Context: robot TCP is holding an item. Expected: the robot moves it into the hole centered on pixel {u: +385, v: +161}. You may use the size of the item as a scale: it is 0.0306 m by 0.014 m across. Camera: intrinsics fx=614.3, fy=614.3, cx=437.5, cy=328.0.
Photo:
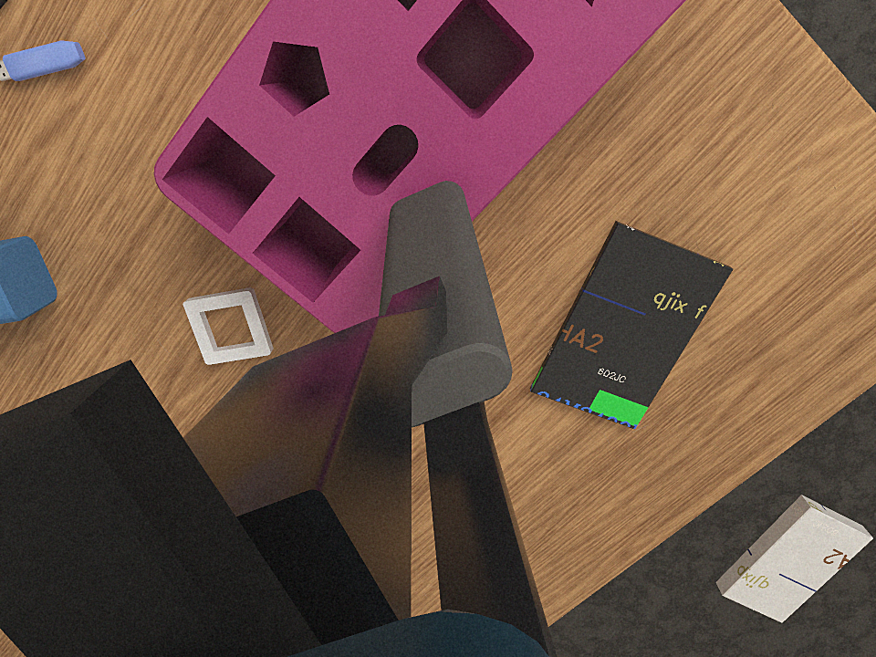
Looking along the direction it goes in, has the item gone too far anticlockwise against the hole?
No
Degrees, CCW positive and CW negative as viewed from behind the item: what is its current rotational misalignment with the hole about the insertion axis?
-24°
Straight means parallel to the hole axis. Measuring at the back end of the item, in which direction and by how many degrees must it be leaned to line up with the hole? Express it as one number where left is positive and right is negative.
+4°
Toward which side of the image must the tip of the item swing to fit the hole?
Right
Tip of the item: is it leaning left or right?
Left.
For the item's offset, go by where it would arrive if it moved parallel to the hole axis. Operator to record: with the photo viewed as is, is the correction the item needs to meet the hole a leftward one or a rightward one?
Leftward
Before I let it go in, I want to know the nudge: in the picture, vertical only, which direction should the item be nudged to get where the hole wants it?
Up
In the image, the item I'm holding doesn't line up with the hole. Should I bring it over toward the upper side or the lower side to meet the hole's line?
upper
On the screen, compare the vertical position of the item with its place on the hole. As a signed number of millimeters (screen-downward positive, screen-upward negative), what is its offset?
+16.2 mm
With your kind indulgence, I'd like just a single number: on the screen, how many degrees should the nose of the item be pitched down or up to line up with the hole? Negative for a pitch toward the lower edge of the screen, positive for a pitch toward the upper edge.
-4°
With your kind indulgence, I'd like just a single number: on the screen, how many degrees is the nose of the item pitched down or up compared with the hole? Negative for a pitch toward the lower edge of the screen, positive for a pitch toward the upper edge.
+4°
